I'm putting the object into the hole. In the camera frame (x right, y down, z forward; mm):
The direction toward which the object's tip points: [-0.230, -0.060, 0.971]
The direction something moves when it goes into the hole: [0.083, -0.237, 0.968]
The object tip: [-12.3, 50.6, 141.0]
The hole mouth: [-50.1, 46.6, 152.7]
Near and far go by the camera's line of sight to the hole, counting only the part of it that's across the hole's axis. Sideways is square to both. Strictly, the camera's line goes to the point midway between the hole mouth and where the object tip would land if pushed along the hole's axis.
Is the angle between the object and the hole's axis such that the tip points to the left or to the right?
left

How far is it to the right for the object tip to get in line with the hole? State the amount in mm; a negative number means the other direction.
-35.0

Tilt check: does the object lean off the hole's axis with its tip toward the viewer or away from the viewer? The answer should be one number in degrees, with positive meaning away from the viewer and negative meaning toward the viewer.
17
